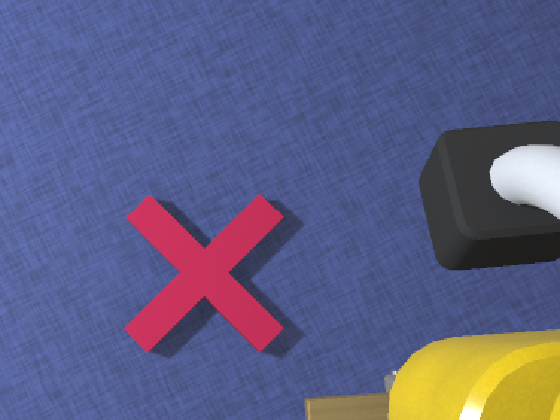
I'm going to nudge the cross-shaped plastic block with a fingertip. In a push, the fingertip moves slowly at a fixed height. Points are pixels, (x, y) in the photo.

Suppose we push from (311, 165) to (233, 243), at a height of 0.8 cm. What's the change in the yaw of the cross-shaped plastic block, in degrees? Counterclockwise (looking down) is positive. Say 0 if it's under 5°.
0
